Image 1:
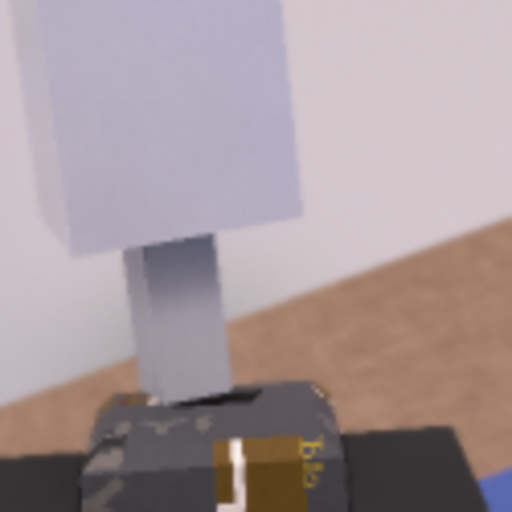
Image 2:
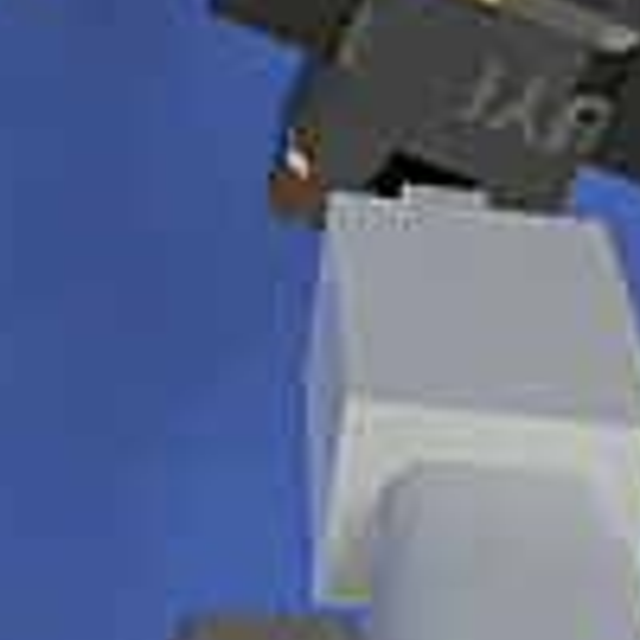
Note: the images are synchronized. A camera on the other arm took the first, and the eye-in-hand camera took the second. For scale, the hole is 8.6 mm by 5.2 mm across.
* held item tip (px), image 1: (191,390)
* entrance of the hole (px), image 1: (213,399)
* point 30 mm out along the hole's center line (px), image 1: (186,43)
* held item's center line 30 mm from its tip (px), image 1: (148,44)
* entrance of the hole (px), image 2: (422,192)
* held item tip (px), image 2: (440,214)
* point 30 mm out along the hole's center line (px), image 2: (404,410)
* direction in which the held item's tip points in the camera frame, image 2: [-0.11, -0.29, 0.95]
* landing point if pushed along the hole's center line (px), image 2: (440,210)
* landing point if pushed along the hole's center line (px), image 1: (192,398)

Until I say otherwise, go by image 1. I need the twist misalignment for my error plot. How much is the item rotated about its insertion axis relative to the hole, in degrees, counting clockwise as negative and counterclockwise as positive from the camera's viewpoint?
14.7°

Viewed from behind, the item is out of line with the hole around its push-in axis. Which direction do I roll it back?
Clockwise

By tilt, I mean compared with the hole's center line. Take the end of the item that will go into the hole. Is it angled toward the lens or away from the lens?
Away from the lens

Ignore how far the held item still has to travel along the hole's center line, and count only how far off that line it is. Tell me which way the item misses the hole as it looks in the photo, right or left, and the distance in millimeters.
Left, 2 millimeters

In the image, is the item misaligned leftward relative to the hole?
Yes

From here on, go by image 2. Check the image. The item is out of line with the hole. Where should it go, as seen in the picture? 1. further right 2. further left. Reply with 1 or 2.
2

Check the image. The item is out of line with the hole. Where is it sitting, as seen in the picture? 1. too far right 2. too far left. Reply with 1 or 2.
1
